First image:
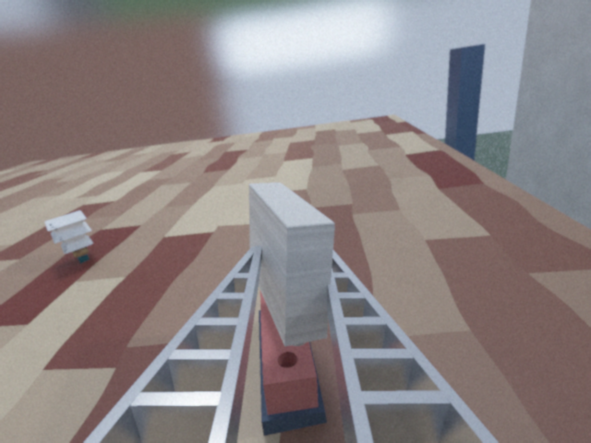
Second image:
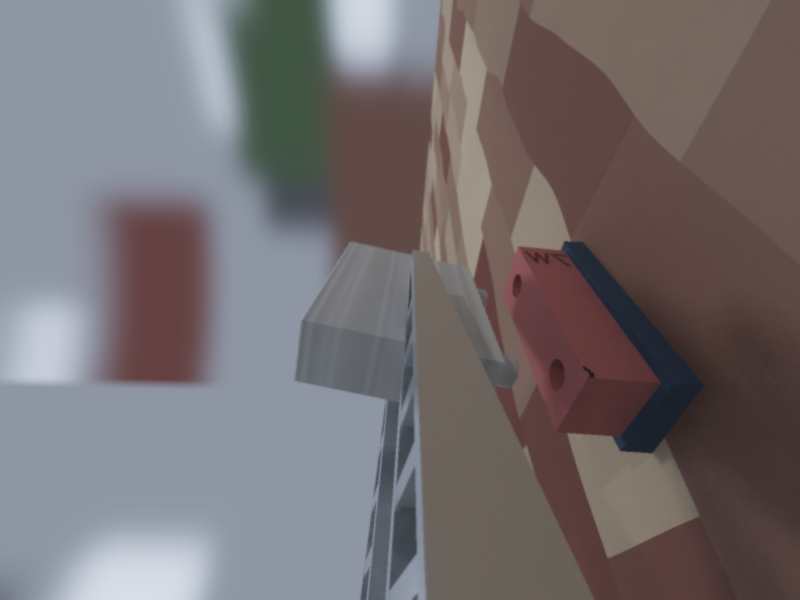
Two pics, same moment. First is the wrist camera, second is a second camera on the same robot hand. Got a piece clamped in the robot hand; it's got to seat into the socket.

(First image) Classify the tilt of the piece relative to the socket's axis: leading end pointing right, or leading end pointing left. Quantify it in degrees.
left, 5 degrees
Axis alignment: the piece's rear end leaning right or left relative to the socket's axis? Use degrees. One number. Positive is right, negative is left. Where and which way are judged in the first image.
5
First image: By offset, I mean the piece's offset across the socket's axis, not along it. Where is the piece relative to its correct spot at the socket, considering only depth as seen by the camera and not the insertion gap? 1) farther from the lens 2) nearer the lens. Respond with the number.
2
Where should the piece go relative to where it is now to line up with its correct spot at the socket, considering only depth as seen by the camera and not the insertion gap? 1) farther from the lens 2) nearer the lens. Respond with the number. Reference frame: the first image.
1
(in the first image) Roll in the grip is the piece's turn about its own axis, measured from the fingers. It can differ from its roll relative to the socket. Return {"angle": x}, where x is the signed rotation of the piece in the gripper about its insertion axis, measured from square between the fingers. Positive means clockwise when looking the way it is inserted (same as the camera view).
{"angle": -18}
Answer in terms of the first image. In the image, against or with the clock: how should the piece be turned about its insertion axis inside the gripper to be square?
with the clock
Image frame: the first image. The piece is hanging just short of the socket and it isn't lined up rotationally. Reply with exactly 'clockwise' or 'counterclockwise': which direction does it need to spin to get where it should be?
clockwise
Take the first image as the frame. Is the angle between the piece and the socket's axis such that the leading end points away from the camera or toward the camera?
toward
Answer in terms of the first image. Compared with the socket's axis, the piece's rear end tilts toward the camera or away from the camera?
away
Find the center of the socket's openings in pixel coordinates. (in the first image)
(283,324)
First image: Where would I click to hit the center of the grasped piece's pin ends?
(281,309)
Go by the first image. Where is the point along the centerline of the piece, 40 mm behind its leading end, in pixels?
(282,222)
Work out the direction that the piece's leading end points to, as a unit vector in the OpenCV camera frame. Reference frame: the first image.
[-0.03, 0.95, 0.32]
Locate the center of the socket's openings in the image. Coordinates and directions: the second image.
(533,323)
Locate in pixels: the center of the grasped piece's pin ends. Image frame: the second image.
(496,331)
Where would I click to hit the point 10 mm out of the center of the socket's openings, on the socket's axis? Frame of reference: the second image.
(501,320)
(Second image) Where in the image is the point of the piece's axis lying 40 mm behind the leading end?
(360,301)
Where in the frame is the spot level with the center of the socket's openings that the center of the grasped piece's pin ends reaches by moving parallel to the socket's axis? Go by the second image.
(538,334)
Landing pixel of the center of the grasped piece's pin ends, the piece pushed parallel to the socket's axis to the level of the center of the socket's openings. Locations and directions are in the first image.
(283,332)
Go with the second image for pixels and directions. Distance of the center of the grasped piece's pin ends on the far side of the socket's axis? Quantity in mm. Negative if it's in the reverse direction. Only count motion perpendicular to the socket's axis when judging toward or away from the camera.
-3.7
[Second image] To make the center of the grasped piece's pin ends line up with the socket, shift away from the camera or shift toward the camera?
away
